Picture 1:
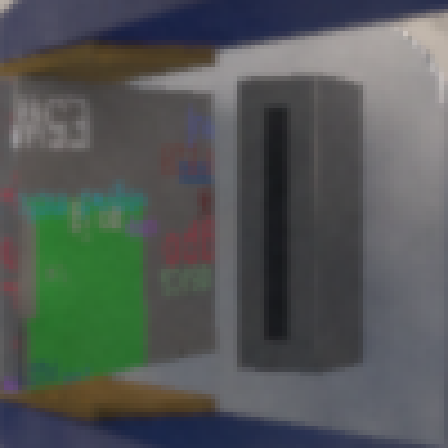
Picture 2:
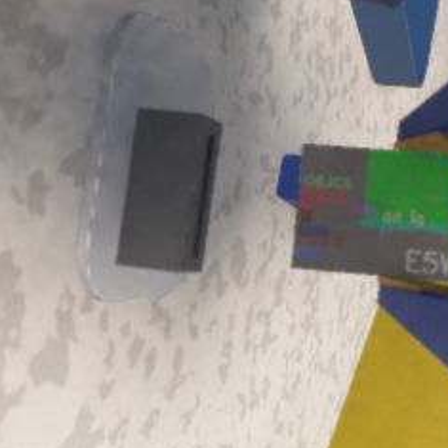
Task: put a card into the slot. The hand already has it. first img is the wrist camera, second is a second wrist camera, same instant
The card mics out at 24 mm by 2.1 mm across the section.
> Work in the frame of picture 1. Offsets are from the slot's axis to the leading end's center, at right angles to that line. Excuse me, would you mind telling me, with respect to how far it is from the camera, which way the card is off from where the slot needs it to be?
Too near the camera

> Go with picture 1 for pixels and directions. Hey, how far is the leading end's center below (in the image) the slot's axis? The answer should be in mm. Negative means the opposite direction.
0

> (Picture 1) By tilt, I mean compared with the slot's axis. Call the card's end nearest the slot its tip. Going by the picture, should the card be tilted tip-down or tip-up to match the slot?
tip-down

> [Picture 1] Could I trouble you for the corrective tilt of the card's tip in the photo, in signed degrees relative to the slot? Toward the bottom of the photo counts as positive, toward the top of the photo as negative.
+2°

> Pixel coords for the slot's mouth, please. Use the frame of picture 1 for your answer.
[276, 223]

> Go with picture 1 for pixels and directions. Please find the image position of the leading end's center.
[205, 222]

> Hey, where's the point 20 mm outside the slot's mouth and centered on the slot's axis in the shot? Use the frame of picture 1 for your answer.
[192, 222]

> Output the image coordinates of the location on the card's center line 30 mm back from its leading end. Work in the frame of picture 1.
[21, 233]

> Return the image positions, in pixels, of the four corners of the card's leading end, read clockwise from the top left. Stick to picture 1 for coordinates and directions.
[193, 93], [213, 92], [217, 351], [197, 350]

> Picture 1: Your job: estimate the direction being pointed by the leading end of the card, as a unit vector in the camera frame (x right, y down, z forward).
[0.55, -0.03, 0.84]

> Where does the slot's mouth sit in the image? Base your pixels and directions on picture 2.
[203, 195]

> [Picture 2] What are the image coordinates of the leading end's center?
[297, 205]

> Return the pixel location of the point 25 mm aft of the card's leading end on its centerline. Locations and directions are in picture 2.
[426, 216]

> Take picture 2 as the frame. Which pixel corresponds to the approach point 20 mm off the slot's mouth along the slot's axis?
[299, 206]

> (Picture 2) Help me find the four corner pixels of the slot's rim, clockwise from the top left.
[208, 132], [214, 135], [198, 257], [191, 257]

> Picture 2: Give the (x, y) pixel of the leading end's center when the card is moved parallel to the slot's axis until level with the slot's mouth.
[200, 194]

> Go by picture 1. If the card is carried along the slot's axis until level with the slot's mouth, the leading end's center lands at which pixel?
[288, 223]
